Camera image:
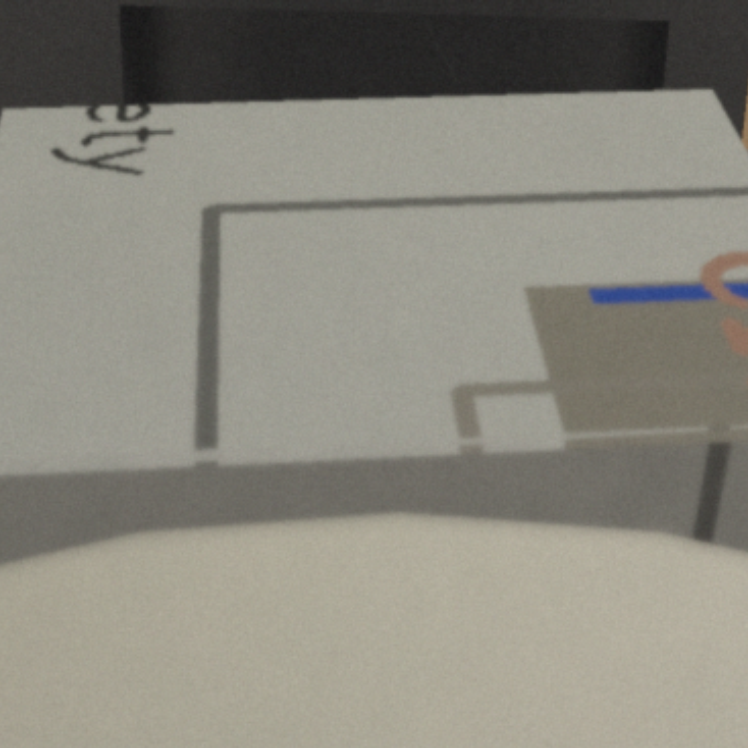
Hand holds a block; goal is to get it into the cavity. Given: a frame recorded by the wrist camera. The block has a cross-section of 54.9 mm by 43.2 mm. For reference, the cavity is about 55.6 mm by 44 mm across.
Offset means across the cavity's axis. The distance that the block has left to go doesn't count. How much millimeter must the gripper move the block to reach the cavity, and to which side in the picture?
1.4 mm to the right

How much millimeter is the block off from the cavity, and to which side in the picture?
1.4 mm to the left

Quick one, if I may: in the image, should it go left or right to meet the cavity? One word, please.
right

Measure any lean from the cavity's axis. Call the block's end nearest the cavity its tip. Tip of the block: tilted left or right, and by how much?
Left by 7°

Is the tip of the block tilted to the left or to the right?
The tip is tilted to the left.

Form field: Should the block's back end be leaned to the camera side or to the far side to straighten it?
The back end should be leaned 14° to the camera side.
